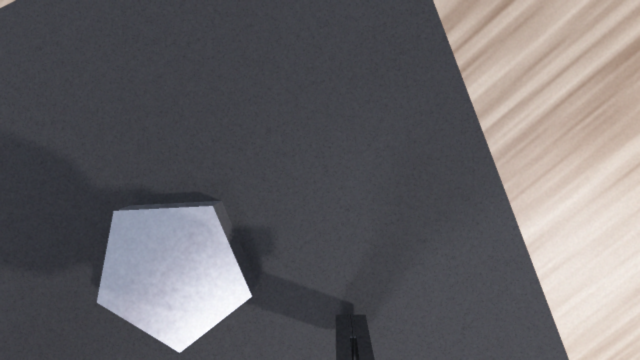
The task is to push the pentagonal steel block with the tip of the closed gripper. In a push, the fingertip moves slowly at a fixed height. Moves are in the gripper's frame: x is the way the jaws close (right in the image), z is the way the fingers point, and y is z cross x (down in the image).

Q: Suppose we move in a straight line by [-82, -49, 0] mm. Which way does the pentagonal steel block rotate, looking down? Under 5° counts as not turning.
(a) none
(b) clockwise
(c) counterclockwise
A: c

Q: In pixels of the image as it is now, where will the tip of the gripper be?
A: [187, 233]
